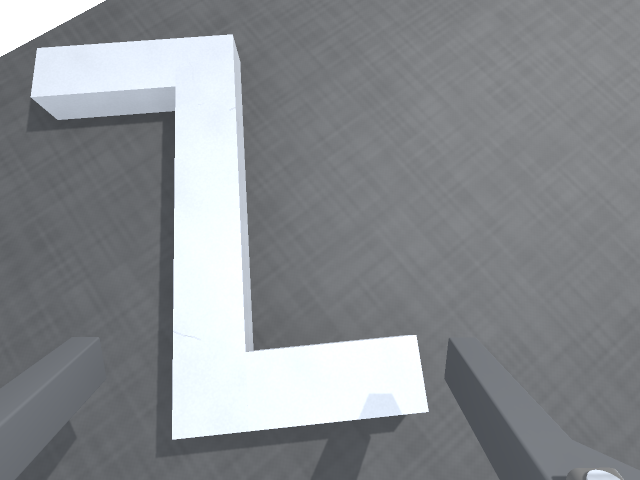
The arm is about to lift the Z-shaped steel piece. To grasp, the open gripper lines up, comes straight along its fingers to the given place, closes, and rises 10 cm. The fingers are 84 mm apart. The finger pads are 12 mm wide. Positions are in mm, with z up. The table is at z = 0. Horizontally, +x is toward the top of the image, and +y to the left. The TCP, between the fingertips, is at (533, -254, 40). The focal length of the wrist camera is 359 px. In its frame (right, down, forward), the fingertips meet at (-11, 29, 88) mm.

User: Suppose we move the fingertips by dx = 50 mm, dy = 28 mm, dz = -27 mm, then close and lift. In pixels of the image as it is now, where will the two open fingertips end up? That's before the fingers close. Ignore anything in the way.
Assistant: (91, 205) and (328, 206)

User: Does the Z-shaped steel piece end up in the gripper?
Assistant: Yes.
